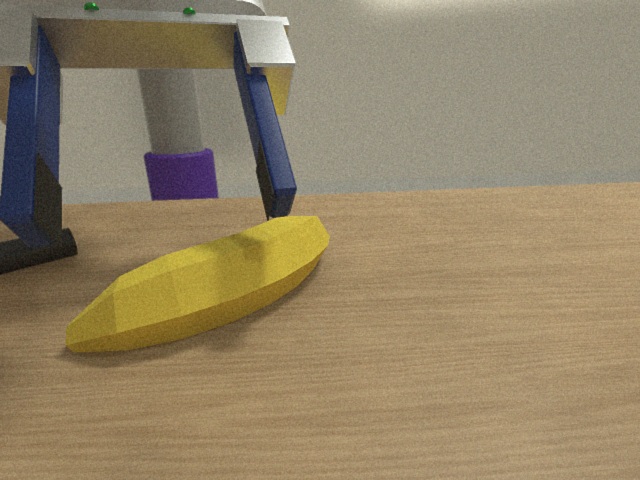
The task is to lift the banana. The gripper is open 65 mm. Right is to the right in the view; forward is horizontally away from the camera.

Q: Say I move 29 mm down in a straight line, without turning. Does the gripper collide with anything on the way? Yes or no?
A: Yes
